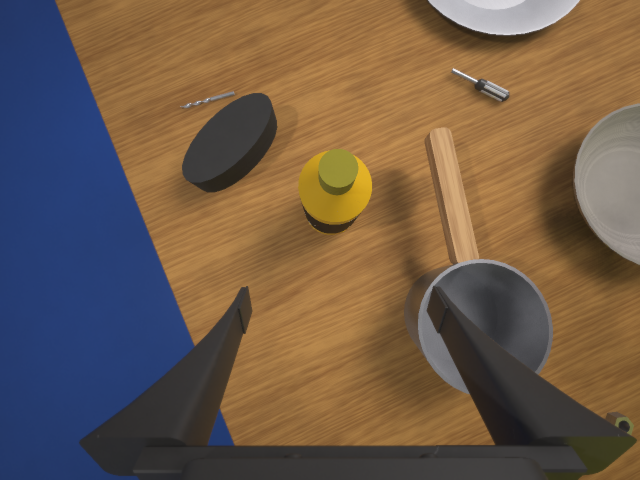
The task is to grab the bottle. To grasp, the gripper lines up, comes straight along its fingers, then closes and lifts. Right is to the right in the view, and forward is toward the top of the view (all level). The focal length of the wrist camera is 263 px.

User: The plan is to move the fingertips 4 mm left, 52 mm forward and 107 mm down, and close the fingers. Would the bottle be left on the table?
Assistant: Yes.

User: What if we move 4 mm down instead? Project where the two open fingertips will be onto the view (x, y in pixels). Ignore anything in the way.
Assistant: [252, 297] and [426, 297]

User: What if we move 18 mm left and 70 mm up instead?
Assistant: [103, 334] and [471, 333]
